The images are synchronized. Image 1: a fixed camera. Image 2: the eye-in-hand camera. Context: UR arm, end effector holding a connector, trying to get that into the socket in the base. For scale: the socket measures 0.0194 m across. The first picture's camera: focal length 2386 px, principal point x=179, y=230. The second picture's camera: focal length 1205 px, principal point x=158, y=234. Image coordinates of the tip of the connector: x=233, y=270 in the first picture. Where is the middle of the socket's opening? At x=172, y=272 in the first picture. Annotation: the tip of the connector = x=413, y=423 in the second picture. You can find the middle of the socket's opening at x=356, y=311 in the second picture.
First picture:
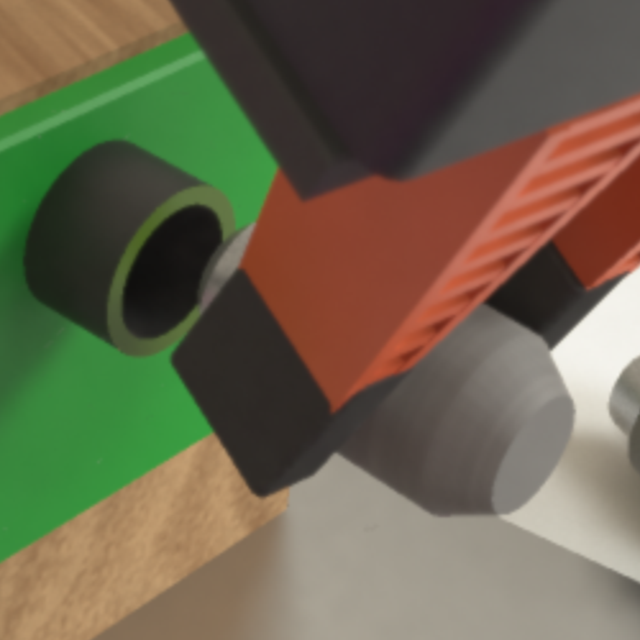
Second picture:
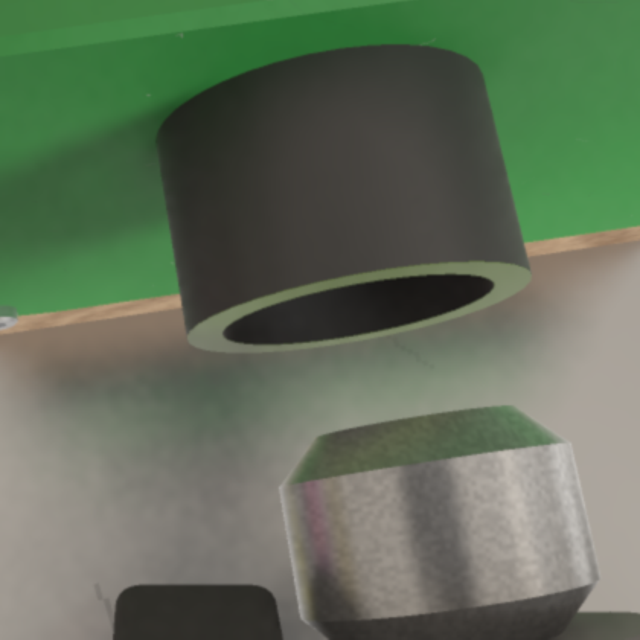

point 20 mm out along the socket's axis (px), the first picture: x=290, y=339
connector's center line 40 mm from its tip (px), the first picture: x=484, y=425
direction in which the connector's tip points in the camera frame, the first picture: [-0.73, -0.45, 0.52]
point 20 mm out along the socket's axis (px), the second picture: x=414, y=601
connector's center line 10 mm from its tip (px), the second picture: x=443, y=578
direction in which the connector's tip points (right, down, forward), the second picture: [-0.14, -0.96, 0.24]
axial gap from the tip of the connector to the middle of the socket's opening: 8.7 mm
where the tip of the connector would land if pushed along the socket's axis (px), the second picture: x=386, y=296
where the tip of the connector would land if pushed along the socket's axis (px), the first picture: x=182, y=242
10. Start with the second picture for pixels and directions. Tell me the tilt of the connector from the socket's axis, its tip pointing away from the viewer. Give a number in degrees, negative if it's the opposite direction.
-2
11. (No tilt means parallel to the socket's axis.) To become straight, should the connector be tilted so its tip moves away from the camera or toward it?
It should be tilted so its tip moves away from the camera.
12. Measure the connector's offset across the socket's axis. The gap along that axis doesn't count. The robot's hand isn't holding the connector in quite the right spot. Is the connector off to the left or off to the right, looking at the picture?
It's off to the right.
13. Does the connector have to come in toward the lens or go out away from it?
out
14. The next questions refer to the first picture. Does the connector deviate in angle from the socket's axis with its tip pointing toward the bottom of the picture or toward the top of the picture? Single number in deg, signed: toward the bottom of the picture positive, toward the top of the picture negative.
-2
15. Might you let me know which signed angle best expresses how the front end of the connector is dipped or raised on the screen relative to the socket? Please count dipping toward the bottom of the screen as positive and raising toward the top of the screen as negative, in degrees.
-2°
